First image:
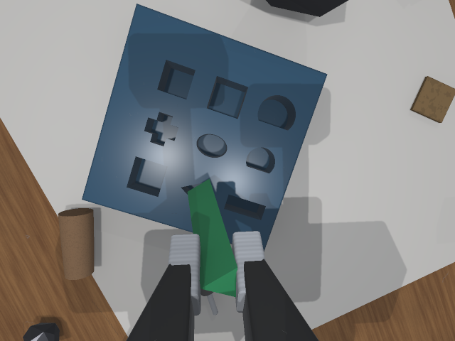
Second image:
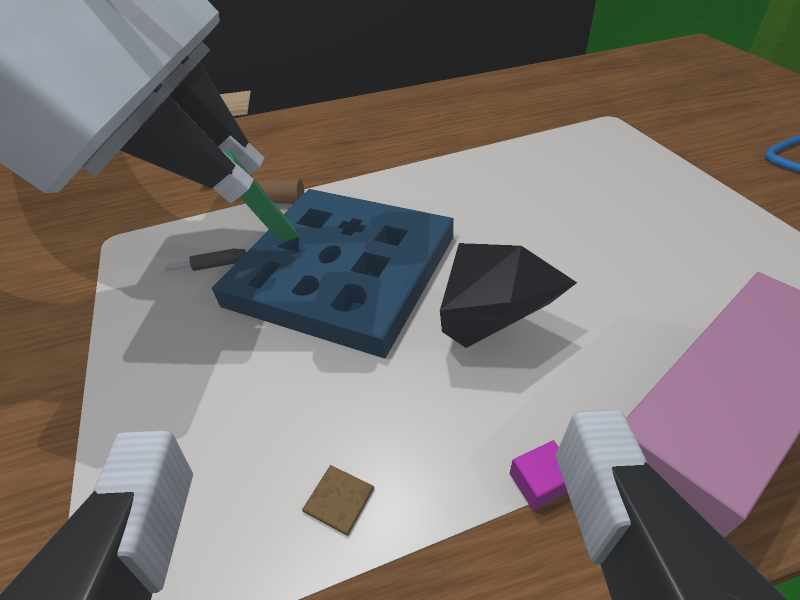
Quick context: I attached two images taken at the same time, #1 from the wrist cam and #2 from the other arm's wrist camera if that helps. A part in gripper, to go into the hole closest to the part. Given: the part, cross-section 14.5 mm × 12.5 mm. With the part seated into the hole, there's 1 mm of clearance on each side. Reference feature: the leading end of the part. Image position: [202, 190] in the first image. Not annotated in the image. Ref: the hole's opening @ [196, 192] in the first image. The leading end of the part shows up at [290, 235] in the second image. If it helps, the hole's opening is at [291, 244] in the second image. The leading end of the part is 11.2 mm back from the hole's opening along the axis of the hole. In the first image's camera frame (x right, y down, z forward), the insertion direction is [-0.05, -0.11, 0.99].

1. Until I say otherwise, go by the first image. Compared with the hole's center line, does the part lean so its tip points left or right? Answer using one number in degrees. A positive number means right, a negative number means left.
-9
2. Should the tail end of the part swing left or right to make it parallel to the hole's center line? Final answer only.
Left
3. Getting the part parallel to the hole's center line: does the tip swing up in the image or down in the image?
Down
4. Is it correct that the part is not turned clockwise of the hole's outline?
Yes
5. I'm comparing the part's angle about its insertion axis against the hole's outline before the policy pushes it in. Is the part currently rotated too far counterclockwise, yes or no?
Yes.
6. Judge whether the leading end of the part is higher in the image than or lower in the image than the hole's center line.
Higher
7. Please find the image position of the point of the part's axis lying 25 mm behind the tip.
[208, 216]
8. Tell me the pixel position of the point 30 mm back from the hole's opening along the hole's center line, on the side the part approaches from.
[192, 204]
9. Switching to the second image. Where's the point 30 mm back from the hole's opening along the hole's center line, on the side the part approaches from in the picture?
[280, 207]
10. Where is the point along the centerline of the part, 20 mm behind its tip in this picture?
[273, 214]
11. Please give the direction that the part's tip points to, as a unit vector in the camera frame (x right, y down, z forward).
[0.39, 0.55, 0.74]
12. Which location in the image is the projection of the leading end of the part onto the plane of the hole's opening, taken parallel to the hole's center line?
[294, 248]
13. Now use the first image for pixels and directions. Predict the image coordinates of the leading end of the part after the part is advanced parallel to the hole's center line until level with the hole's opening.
[203, 187]
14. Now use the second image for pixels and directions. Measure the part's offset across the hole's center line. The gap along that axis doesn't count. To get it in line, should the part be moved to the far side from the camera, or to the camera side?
To the far side from the camera, 5 mm.
